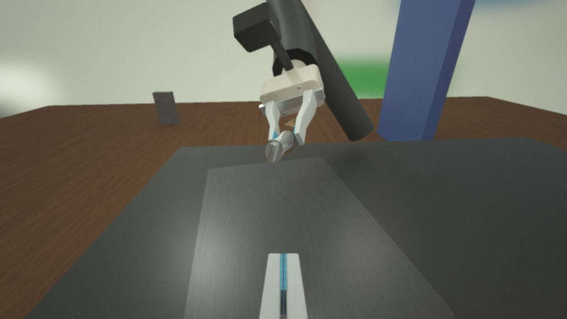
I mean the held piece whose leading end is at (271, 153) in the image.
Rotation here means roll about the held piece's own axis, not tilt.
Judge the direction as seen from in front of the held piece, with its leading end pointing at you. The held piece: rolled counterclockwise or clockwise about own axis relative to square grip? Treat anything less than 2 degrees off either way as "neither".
Clockwise
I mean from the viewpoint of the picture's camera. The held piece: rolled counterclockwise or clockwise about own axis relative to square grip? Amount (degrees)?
30.6 degrees clockwise
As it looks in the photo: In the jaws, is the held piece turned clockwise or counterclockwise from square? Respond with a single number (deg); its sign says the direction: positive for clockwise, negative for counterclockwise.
30.6
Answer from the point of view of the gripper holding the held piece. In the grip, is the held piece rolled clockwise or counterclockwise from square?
Counterclockwise
